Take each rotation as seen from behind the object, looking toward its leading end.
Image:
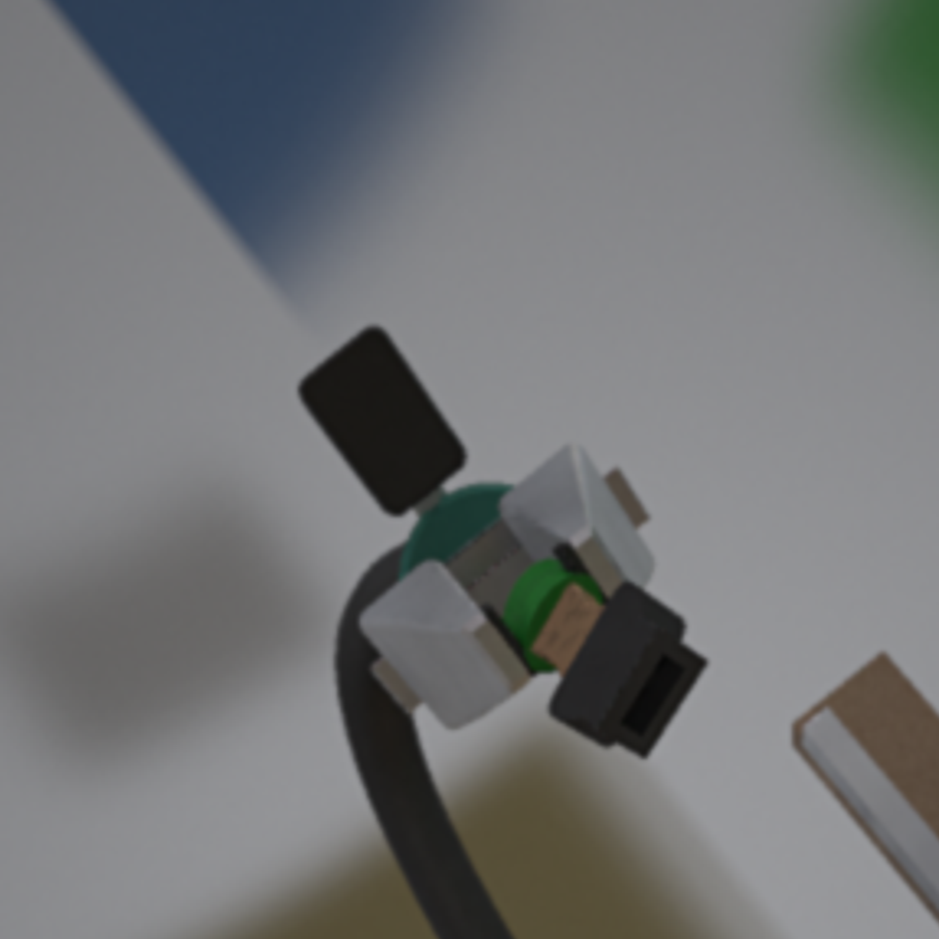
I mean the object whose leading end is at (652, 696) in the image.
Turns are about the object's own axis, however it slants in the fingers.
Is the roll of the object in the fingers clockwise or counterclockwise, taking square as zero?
Clockwise
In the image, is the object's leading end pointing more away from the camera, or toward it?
Toward
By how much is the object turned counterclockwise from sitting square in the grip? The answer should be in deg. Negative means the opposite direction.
-21
